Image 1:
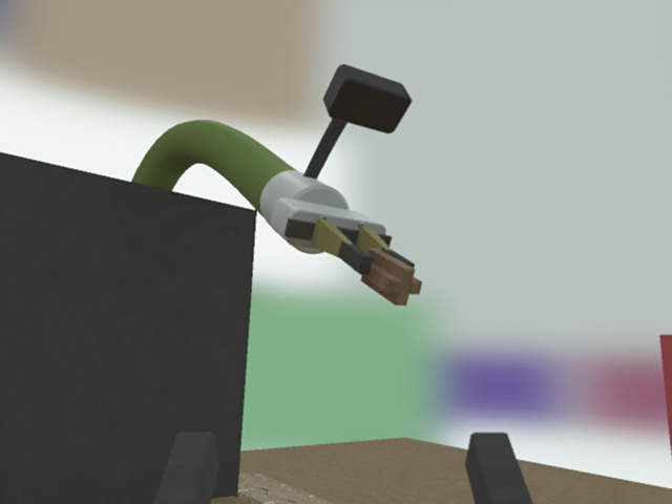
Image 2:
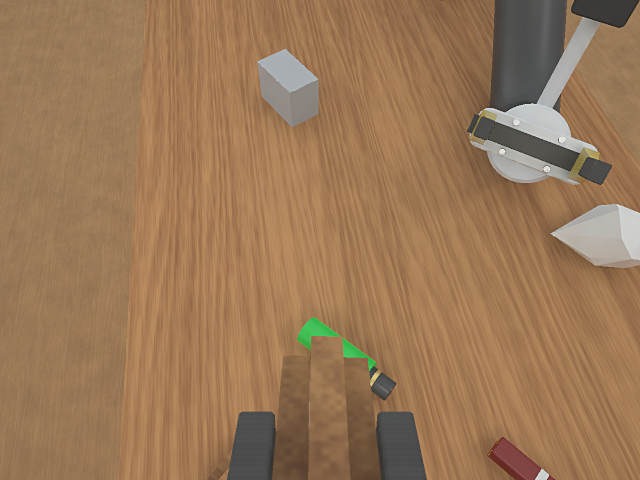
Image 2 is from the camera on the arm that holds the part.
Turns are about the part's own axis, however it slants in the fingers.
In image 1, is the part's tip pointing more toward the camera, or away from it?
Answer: toward
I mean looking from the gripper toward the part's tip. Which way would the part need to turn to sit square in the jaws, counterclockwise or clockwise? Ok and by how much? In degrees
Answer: 3 degrees counterclockwise
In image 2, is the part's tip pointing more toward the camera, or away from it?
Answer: away
